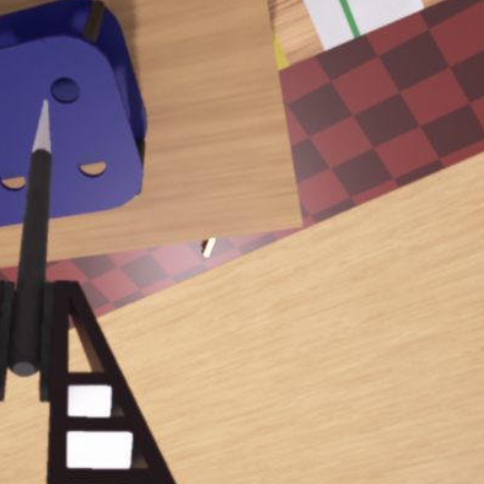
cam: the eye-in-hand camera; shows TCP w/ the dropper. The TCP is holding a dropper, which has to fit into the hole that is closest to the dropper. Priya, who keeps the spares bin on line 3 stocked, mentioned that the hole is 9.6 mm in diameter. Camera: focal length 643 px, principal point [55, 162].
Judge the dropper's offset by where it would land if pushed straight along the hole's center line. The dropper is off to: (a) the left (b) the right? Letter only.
a
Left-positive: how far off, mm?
4.7 mm
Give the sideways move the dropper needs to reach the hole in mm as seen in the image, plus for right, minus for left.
+4.7 mm
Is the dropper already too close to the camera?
Yes
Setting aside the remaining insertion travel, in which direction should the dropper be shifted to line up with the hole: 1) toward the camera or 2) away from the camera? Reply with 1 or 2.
2
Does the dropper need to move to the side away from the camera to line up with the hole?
Yes
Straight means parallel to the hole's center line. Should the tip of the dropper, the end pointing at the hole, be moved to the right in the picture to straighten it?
Yes
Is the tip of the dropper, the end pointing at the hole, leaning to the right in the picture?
No
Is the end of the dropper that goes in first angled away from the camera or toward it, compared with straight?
away
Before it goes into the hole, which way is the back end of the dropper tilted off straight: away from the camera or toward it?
The back end is tilted 5° toward the camera.
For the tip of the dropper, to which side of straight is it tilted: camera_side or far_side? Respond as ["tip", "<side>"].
["tip", "far_side"]
